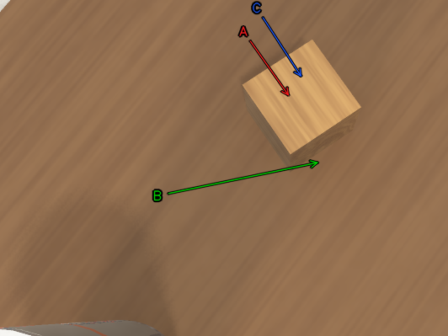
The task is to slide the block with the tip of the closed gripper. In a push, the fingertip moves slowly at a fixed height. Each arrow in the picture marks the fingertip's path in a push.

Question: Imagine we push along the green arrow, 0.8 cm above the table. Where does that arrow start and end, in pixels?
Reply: From (168, 193) to (317, 162)

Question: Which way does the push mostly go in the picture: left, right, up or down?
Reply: right

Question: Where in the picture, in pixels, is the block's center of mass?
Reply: (300, 108)

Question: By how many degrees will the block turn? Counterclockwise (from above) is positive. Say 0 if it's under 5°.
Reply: 40
